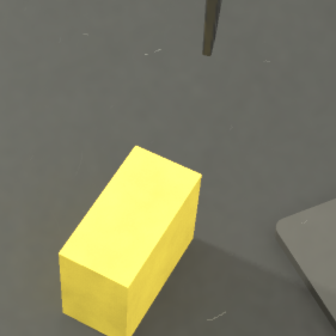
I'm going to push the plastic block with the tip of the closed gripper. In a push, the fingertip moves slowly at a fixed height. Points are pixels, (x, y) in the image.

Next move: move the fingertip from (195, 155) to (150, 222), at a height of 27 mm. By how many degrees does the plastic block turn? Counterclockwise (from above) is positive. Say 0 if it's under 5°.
0
